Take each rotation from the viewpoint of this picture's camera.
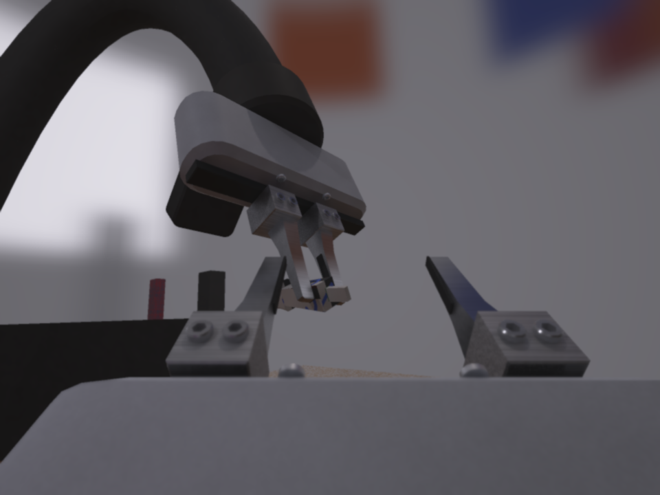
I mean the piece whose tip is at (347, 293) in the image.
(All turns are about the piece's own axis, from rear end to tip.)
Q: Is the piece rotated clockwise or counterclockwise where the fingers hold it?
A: counterclockwise
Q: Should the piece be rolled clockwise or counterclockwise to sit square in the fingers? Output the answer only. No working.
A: clockwise
